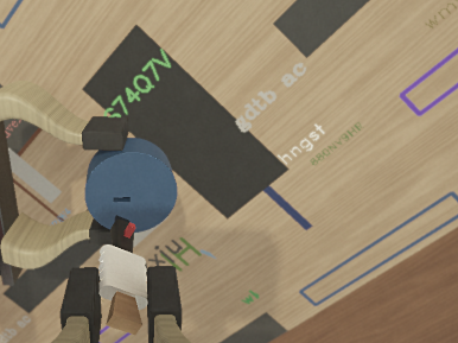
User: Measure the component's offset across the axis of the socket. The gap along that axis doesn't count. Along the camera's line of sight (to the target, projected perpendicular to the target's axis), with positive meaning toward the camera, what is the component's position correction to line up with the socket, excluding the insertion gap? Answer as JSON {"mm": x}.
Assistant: {"mm": 2}
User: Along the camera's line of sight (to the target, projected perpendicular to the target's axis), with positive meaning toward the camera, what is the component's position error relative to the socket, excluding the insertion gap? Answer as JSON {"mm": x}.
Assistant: {"mm": -2}
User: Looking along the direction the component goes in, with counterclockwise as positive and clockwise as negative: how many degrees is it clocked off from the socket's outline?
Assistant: -28°
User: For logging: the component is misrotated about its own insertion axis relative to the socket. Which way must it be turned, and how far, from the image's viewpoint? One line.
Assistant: counterclockwise 28 degrees
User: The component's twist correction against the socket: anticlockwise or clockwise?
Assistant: The twist correction is anticlockwise.
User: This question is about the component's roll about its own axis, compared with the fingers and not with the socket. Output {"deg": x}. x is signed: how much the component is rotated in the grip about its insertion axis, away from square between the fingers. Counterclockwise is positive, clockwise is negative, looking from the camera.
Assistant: {"deg": -29}
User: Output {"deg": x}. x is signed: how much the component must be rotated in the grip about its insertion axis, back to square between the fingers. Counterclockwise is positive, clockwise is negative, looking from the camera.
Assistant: {"deg": 29}
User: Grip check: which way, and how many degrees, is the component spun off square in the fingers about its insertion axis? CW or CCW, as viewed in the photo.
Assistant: CW 29°
